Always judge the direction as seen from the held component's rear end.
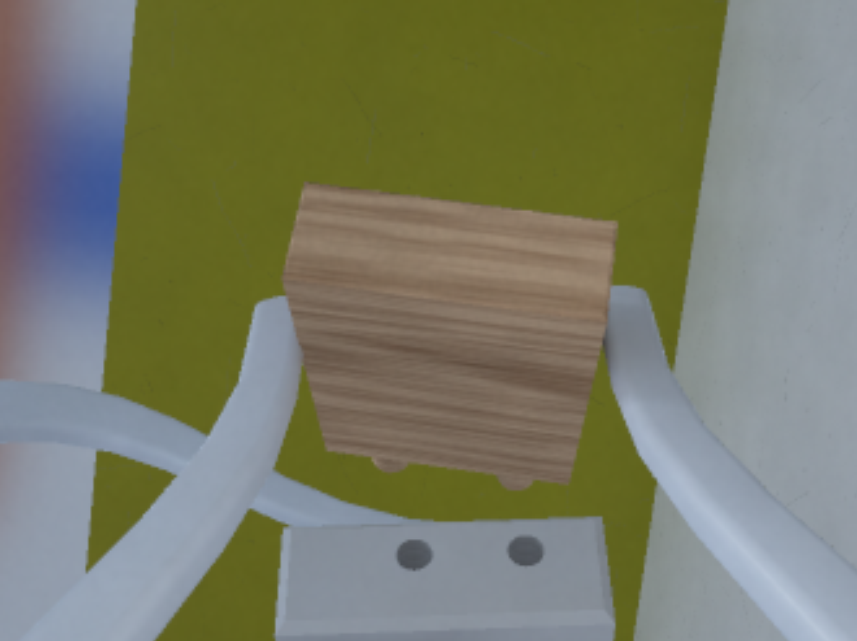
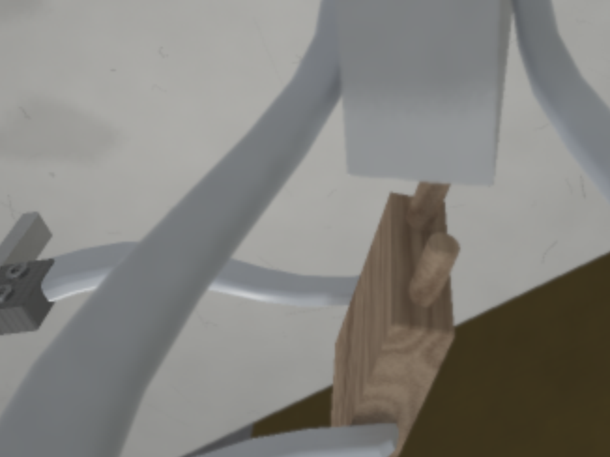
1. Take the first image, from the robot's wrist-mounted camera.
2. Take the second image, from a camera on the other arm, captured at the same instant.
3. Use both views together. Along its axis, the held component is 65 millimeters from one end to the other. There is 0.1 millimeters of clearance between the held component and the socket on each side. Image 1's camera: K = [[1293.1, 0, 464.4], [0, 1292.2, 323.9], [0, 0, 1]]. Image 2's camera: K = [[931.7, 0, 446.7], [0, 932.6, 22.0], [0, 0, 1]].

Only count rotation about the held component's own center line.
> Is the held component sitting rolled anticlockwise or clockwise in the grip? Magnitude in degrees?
10° clockwise
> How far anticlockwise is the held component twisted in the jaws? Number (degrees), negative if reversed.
-10
